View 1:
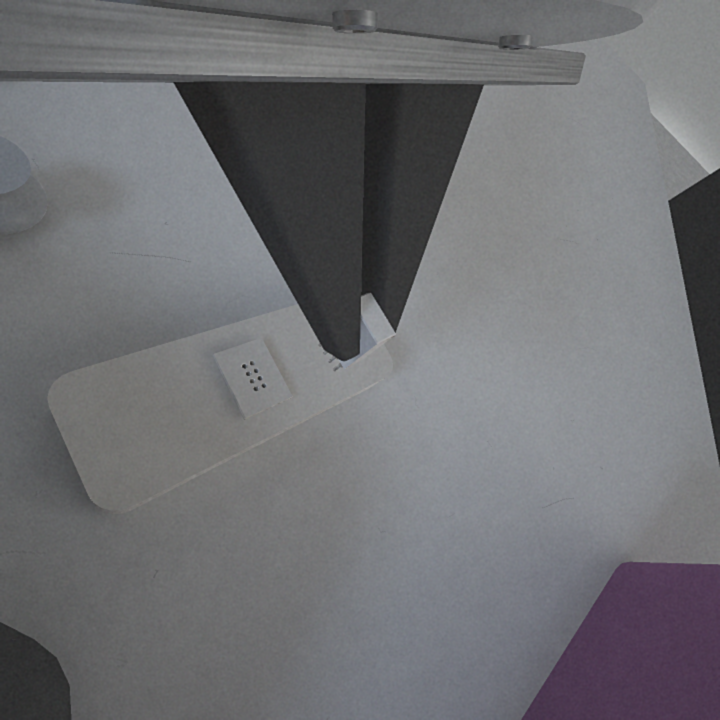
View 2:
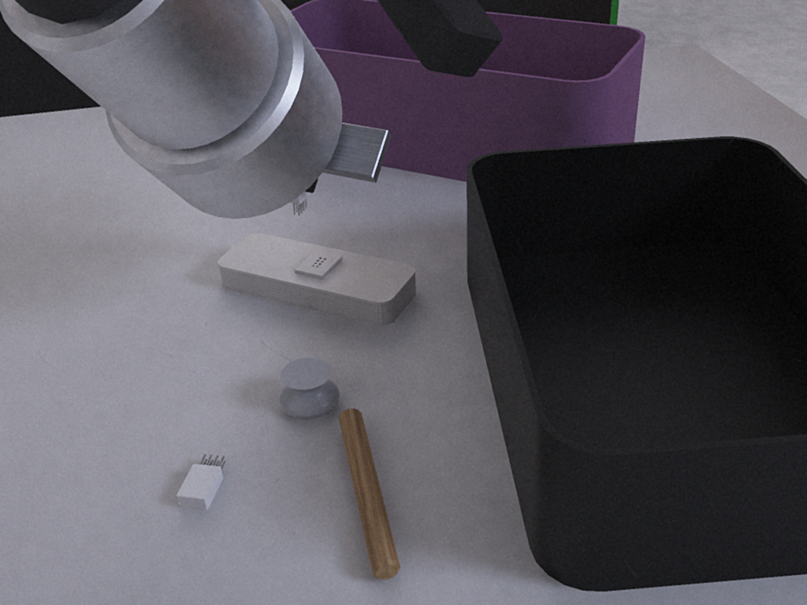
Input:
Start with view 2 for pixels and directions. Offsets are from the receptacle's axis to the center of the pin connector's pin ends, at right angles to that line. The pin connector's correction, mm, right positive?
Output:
6 mm
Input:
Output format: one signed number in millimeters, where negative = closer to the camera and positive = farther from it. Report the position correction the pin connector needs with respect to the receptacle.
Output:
-13
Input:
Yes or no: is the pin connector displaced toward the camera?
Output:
No
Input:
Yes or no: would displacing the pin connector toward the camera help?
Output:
Yes
